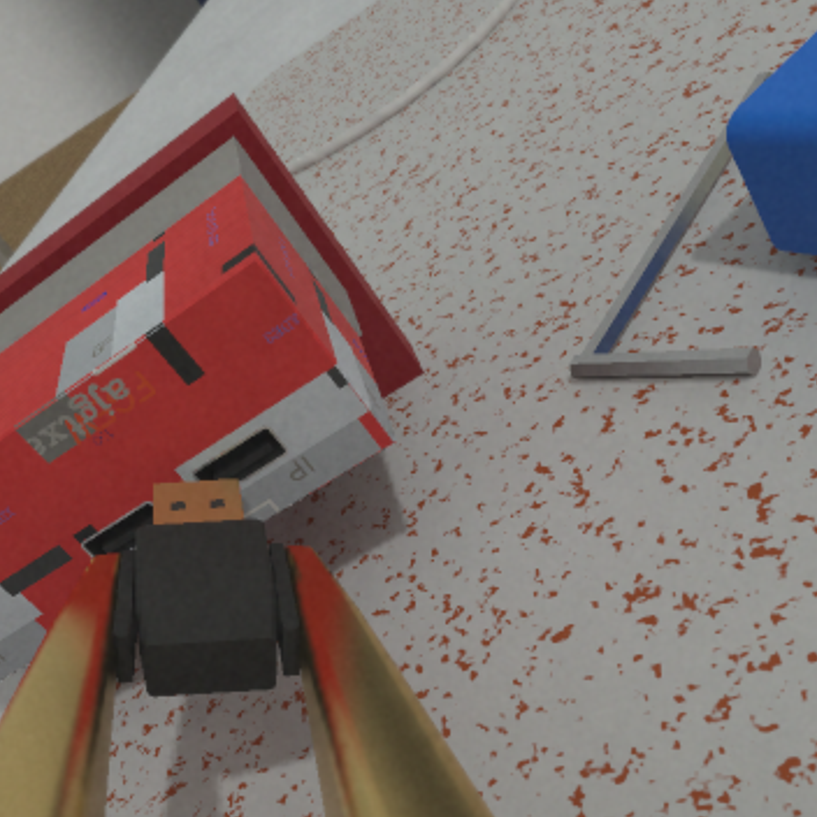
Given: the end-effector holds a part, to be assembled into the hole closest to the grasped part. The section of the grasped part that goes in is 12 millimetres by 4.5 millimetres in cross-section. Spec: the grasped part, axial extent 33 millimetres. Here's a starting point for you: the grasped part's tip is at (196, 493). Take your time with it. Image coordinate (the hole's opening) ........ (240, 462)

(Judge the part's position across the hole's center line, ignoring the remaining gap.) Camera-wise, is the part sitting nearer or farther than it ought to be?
farther

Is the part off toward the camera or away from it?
away

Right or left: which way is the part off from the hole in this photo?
It's off to the left.

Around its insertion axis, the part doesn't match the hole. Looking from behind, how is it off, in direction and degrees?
Clockwise by 35°

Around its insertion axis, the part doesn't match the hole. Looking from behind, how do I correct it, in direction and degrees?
Counter-clockwise by 35°

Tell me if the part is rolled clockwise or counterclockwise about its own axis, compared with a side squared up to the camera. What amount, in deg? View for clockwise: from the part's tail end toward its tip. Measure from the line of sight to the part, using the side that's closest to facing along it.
clockwise, 2°
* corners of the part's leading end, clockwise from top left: (152, 482), (238, 477), (239, 503), (154, 508)
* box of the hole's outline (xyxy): [193, 426, 287, 497]
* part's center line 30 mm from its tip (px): (209, 646)
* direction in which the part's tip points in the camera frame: [-0.05, -0.57, 0.82]
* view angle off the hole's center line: 33°
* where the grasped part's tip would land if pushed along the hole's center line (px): (195, 482)
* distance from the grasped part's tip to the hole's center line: 7.0 mm
